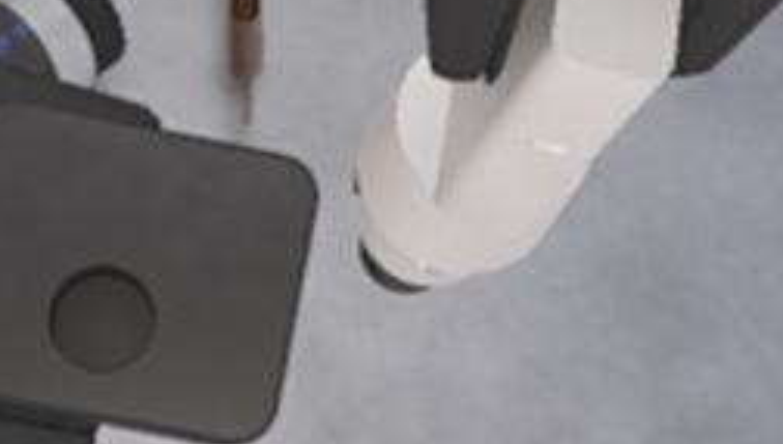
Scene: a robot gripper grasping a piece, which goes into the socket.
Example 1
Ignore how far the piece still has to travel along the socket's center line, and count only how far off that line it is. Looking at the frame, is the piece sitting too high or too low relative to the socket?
Too high

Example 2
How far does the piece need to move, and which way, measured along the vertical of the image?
7 mm toward the bottom

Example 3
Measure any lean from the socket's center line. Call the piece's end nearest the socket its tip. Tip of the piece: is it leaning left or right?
Left.

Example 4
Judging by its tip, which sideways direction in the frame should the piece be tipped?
Right

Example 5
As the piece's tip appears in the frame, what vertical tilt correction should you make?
Tip tilted up

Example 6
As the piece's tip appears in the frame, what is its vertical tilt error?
Tip tilted down
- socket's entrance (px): x=101, y=317
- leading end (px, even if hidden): x=401, y=253
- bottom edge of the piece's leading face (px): x=404, y=293
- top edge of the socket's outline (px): x=102, y=266
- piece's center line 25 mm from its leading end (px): x=465, y=166
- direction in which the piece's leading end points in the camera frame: [-0.18, 0.35, 0.92]
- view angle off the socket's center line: 5°
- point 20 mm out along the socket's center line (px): x=97, y=300

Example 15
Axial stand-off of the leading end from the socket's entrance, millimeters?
Hard to tell when looking along the axis: about 0 to 5 mm. A look from the side would help.
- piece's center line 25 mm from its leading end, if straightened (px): x=440, y=221
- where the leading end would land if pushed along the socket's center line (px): x=399, y=255
